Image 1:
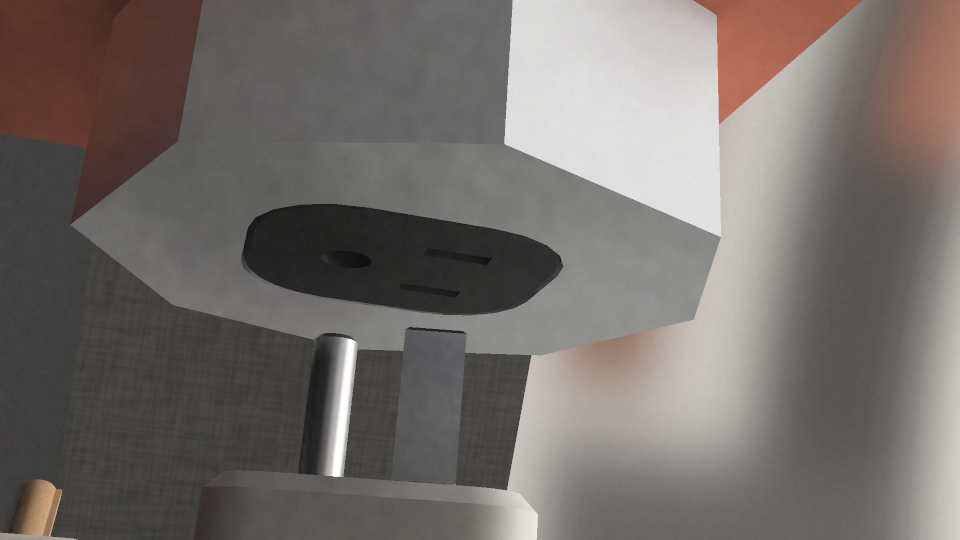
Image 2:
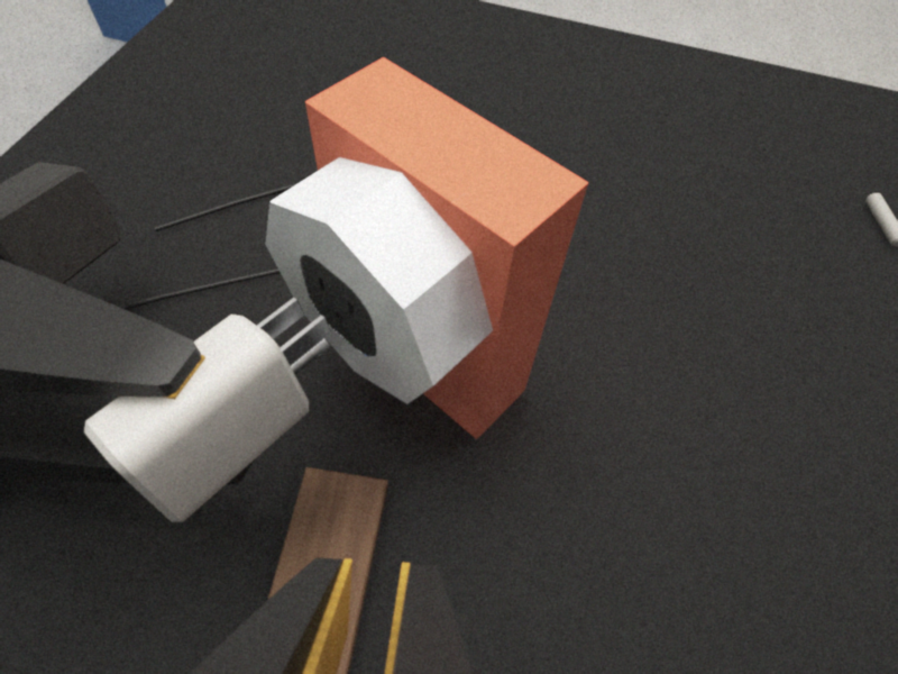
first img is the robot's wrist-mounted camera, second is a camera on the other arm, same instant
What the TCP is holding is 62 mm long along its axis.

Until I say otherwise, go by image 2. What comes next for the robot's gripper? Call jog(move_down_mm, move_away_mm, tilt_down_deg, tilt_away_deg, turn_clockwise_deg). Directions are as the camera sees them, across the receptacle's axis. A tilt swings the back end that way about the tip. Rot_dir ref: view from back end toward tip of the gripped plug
jog(-0.7, 0.5, -1, 0, 15)
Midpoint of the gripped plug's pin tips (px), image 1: [390, 341]
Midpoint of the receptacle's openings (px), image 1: [398, 267]
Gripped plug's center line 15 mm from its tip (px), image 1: [376, 480]
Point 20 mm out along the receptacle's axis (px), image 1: [381, 446]
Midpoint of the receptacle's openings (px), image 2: [338, 308]
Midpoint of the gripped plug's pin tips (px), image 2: [318, 326]
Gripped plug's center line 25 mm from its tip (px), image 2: [249, 382]
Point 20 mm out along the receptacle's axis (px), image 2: [285, 349]
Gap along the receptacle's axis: 8.3 mm
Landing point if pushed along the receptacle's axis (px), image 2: [340, 309]
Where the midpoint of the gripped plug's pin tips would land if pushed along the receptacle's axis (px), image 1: [396, 269]
